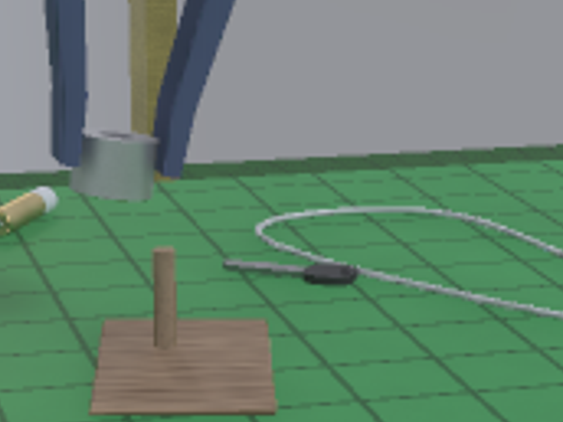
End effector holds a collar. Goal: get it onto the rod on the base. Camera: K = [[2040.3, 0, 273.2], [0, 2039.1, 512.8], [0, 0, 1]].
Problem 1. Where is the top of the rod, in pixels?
(163, 249)
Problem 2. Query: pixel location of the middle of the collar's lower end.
(110, 193)
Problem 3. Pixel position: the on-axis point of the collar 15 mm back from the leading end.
(115, 146)
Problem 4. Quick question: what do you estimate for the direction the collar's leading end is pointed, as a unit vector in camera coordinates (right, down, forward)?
[-0.13, 0.95, 0.30]
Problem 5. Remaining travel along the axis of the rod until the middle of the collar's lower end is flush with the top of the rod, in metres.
0.0107 m
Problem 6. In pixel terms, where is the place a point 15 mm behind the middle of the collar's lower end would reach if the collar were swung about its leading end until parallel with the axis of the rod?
(109, 146)
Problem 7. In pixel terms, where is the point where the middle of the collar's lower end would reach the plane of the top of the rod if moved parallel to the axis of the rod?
(111, 225)
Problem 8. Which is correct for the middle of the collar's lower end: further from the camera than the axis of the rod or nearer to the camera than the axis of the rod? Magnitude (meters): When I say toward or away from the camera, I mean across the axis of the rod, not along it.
Hard to tell from this view: somewhere between 0.0200 m further and 0.0370 m further. I'd look again from closer, or from another side.
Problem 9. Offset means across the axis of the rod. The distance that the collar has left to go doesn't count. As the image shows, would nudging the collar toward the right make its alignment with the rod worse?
No
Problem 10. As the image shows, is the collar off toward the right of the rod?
No
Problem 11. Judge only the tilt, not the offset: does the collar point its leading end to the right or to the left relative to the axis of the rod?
left
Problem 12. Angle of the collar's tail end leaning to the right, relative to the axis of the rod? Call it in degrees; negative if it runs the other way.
8
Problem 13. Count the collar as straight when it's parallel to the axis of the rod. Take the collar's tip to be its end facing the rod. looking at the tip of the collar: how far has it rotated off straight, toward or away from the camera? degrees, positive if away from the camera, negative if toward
-4°
